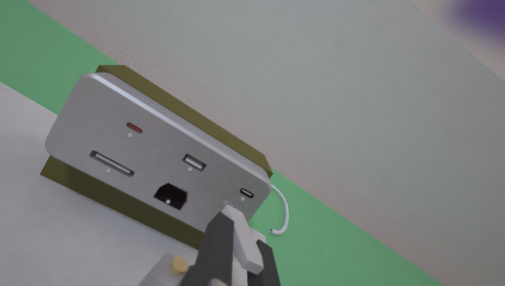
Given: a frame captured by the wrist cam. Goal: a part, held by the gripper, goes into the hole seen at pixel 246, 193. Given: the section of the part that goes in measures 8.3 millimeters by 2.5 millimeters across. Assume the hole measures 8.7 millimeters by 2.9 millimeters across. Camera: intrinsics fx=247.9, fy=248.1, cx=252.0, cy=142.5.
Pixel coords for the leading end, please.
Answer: (229, 204)

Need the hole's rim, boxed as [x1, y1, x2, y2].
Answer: [240, 188, 253, 197]

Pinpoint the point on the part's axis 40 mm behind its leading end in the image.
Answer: (251, 261)

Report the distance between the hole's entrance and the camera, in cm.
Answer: 14.7 cm

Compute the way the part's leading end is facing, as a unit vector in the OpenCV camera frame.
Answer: [-0.29, -0.34, 0.89]

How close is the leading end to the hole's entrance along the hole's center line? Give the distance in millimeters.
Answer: 12 mm

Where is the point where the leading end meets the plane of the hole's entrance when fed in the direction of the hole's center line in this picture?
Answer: (228, 193)

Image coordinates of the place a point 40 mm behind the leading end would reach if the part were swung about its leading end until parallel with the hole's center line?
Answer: (231, 260)

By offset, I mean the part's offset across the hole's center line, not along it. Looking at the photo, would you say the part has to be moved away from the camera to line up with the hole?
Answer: Yes

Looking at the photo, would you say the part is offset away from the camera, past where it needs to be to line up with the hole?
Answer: No

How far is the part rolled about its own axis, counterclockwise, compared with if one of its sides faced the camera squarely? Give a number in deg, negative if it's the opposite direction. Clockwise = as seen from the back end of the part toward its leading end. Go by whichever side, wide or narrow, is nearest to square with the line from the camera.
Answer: 33

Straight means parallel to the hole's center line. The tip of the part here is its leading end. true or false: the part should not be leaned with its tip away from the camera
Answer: false

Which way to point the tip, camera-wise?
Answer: Away from the camera.

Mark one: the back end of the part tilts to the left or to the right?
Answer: right

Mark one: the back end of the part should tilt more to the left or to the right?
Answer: left
